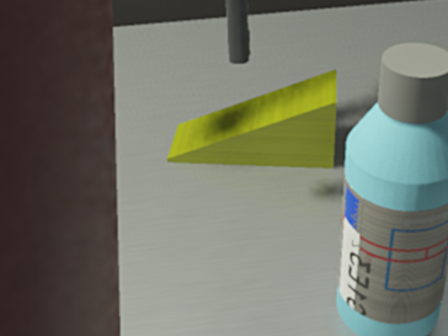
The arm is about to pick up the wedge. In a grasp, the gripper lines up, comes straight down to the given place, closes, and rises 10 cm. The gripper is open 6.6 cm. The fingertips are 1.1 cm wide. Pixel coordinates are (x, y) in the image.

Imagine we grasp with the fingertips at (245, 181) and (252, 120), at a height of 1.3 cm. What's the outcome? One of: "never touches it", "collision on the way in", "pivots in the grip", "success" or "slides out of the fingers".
collision on the way in
